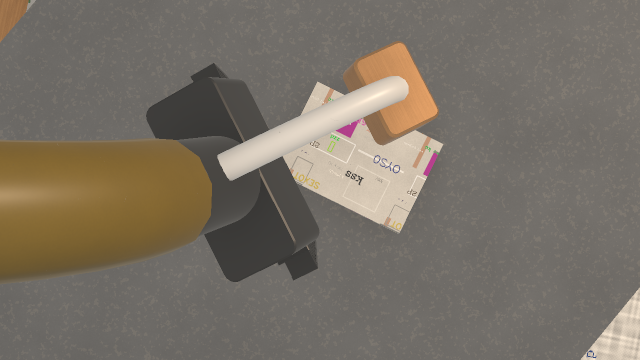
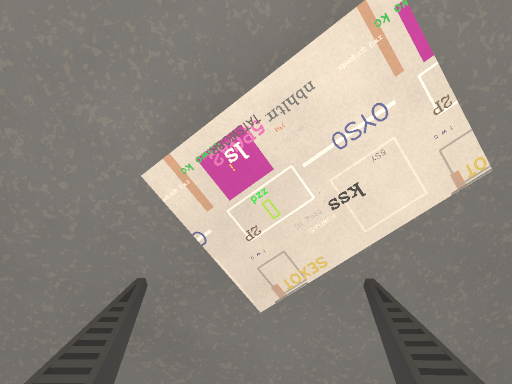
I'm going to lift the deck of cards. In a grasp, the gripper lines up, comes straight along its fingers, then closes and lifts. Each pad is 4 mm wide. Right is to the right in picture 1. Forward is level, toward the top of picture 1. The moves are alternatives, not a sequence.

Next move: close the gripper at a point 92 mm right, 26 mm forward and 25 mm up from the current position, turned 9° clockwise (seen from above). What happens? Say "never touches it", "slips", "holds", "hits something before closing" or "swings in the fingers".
never touches it

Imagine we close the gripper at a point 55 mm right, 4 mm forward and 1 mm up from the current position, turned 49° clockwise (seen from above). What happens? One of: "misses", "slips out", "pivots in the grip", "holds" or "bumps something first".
holds

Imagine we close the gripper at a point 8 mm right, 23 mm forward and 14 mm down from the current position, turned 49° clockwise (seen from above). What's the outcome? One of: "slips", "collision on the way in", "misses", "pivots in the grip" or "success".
collision on the way in
